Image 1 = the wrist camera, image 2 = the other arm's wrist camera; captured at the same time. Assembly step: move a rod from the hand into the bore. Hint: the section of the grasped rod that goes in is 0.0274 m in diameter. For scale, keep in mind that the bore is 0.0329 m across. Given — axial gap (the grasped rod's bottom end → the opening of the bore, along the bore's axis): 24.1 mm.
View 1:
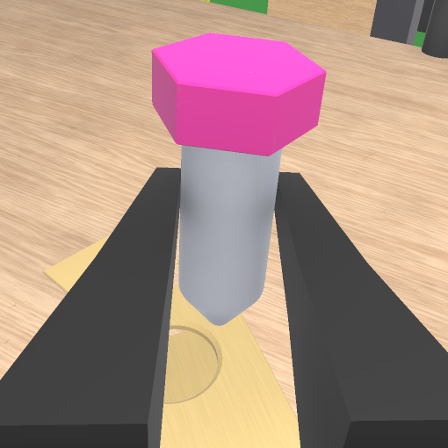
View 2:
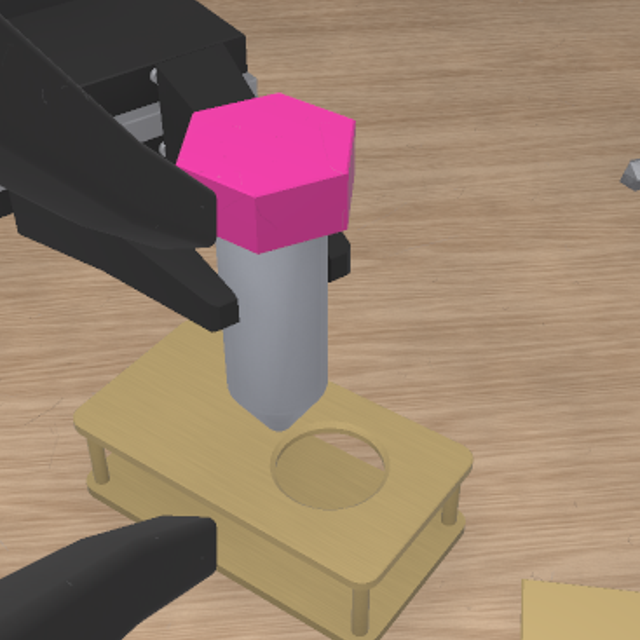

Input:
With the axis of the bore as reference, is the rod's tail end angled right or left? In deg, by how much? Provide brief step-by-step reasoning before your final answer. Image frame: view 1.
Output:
Leading end at [218, 317]
50 mm back along its center line: [228, 194]
If it were straight, that would be at [228, 194]
The difference has a component of 0.0 px left
At about 3.46 px/mm, that's 0.0 / 3.46 = 0.0 mm
Its tail end leans asin(0.0 / 50) = 0° that way
=> 0°

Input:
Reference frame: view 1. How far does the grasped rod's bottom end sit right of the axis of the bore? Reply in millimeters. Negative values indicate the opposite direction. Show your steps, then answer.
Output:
Leading end at [218, 317], bore at [172, 358]
Gap along the axis ≈ 24.1 mm
Pushed straight in, it lands at [215, 365]
Its miss has a component of 43.1 px right
Scale that way ≈ 2.8 px/mm
Offset = 43.1 / 2.8 = 15.4 mm
=> +15.4

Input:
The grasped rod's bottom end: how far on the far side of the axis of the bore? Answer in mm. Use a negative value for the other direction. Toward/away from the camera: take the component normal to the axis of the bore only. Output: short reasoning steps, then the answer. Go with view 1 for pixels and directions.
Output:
View 1: leading end at [218, 317], bore at [172, 358]
View 2: leading end at [279, 422], bore at [329, 463]
Let g be the gap along the axis, d the offset away from view 1's camera, and s the offset to the right in view 1
s ≈ 15.4 mm
In view 1 it looks 12.1 mm out along the axis: 0.62 g + 0.78 d - 0.05 s = 12.1
In view 2 it looks 11.6 mm out along the axis: 0.68 g - 0.6 d - 0.42 s = 11.6
Solving: g = 24.2 mm, d = -2.7 mm
=> -2.7
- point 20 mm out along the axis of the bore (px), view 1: [173, 318]
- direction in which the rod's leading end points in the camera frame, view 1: [-0.09, 0.87, 0.49]
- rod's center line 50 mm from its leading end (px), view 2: [273, 282]
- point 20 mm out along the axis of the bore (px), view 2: [330, 416]
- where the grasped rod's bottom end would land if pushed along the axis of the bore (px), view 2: [281, 479]

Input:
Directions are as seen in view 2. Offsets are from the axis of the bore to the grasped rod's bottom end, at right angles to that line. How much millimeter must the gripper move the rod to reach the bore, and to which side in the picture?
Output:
14.5 mm to the right

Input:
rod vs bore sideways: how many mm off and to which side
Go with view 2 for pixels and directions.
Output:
14.5 mm, left
